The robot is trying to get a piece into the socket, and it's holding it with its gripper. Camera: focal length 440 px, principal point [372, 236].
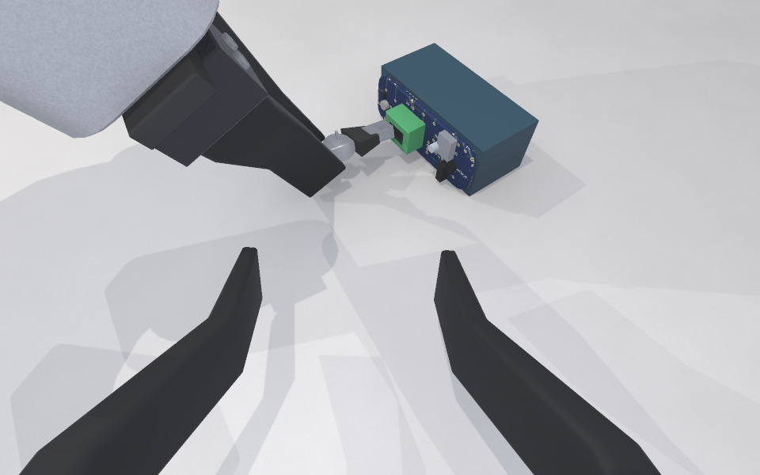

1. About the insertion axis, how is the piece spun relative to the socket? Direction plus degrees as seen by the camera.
CCW 20.4°

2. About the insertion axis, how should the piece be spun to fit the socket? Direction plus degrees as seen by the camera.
CW 20.4°

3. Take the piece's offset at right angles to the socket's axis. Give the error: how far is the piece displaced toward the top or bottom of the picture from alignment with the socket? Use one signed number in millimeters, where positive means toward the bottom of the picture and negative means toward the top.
-3 mm

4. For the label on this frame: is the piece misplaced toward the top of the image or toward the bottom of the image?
Top

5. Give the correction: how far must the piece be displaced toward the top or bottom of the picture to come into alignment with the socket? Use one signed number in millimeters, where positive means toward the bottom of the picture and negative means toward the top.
+3 mm

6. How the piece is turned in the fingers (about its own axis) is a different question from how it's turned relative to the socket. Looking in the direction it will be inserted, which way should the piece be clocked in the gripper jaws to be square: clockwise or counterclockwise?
Clockwise

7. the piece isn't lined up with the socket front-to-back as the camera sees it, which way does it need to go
forward, toward the camera

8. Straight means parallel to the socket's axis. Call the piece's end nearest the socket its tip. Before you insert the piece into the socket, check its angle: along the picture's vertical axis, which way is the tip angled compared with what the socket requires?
Down

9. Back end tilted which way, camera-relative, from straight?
Away from the camera.

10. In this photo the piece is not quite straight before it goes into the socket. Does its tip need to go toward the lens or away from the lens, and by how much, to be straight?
Away from the lens, 4.4°

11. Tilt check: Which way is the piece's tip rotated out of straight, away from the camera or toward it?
The tip is rotated 4.4° toward the camera.
